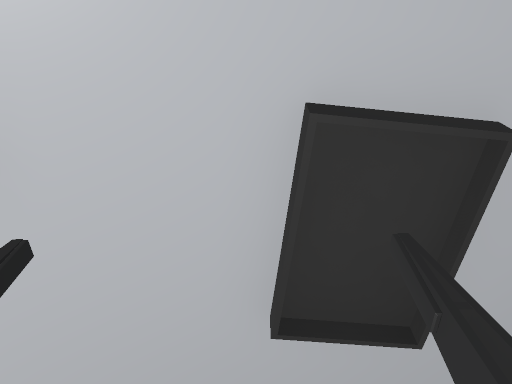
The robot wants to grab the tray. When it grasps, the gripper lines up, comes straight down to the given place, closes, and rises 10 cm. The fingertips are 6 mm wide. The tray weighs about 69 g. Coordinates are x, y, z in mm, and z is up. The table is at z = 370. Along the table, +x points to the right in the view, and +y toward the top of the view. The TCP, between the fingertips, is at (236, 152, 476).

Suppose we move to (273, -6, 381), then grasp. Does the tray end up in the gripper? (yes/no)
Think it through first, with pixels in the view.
Open fingertips: (218, 348) and (361, 346)
Their height above the table: 11 mm
Way in: clear.
Between the pads: nothing. They close 7 mm to the side of it.
Answer: no
